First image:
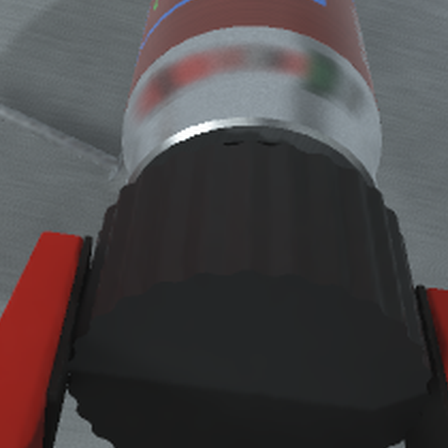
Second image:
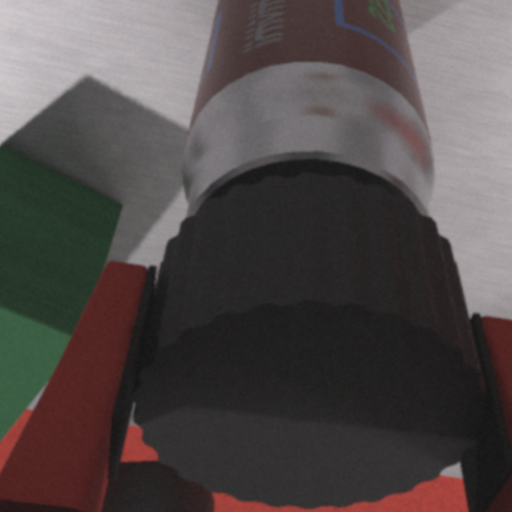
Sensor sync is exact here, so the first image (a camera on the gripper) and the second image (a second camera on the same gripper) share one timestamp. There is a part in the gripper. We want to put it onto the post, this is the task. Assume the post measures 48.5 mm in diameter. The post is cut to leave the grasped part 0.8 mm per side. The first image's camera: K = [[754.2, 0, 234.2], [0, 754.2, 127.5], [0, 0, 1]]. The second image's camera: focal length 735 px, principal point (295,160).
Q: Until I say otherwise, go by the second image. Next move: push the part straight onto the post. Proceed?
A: Yes. It's lined up and straight, so guide it straight on.
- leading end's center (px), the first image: (250,260)
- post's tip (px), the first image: (250,224)
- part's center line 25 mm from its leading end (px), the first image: (247,383)
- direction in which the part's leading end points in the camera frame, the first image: [0.03, -0.60, 0.80]
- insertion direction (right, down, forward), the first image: [0.02, -0.60, 0.80]
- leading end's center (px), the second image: (308,288)
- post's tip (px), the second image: (308,255)
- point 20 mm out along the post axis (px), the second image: (307,338)
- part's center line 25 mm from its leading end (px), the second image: (309,409)
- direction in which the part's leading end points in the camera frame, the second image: [0.01, -0.61, 0.79]
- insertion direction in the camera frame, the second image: [0.02, -0.61, 0.80]
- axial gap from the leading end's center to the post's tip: 8.9 mm
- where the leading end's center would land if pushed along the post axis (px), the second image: (308,254)
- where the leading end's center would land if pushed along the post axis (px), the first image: (250,225)
